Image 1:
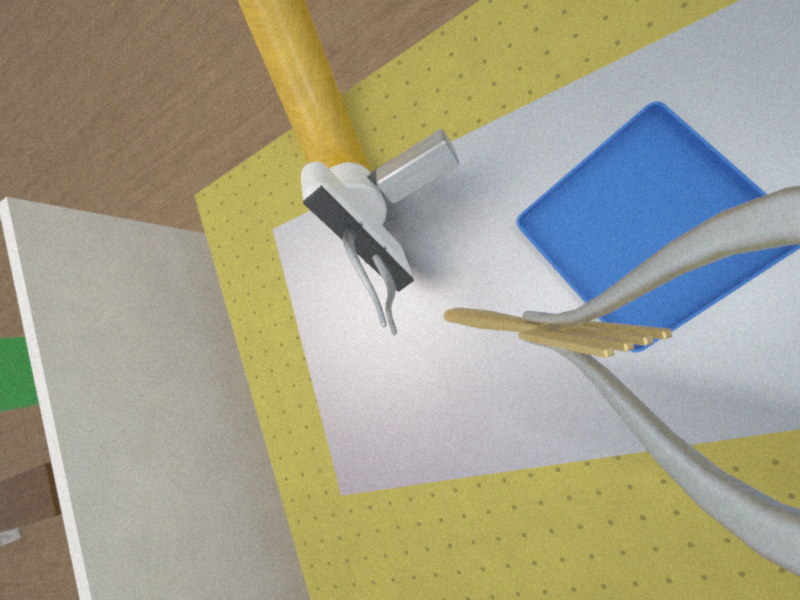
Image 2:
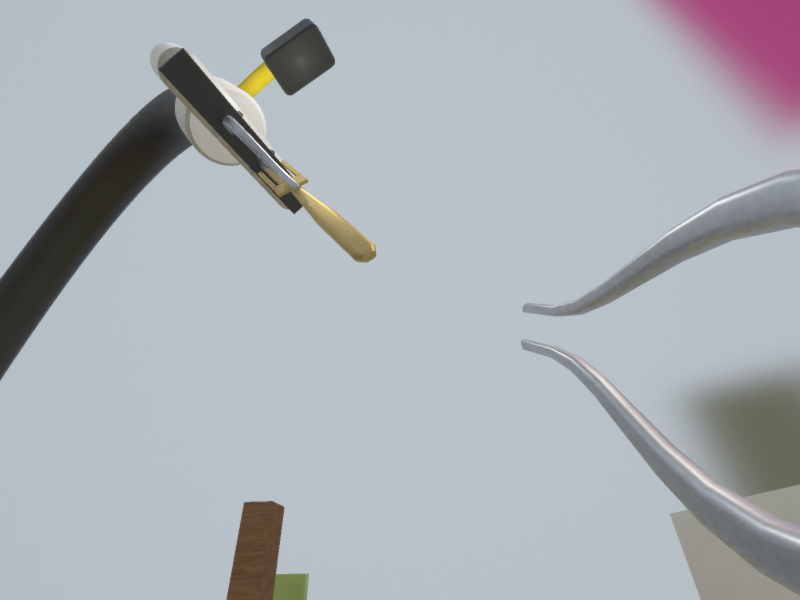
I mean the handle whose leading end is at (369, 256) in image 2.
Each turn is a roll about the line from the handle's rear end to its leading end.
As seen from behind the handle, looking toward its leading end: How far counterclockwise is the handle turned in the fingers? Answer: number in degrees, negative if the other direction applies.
15.2
